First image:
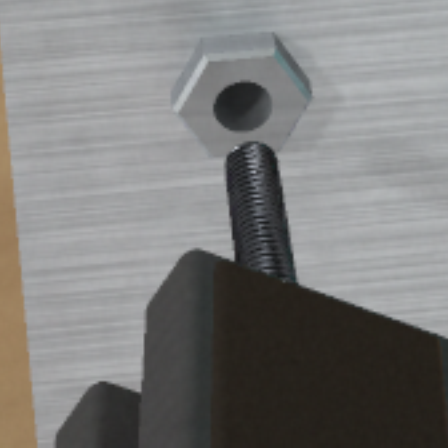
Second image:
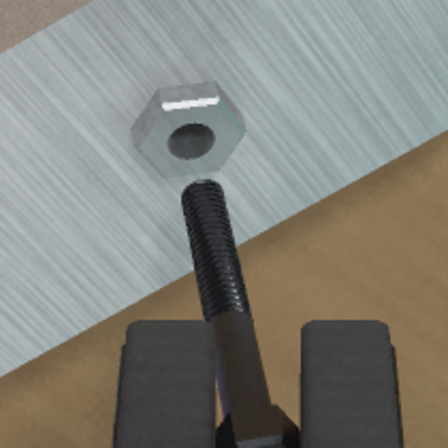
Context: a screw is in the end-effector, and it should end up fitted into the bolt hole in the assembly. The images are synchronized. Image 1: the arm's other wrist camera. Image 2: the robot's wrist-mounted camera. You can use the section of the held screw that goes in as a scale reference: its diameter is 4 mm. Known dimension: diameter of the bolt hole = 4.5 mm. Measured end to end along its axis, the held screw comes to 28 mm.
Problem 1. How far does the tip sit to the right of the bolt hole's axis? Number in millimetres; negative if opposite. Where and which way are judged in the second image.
0.0
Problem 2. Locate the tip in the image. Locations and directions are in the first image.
(250, 162)
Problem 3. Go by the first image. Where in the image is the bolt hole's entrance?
(243, 107)
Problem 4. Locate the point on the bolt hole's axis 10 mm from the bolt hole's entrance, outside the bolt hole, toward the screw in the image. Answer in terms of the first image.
(255, 193)
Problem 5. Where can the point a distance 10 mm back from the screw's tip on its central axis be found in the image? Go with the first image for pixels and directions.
(264, 257)
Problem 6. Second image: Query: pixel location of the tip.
(201, 194)
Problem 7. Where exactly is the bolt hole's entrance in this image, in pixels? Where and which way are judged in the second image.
(191, 141)
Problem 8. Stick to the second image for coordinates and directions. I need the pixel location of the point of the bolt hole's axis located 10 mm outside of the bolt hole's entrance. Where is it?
(208, 223)
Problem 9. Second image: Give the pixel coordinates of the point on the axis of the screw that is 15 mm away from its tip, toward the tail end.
(230, 331)
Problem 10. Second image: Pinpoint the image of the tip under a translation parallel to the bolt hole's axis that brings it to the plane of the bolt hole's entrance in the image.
(190, 141)
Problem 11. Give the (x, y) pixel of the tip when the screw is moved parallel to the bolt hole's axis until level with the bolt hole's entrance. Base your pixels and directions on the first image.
(242, 107)
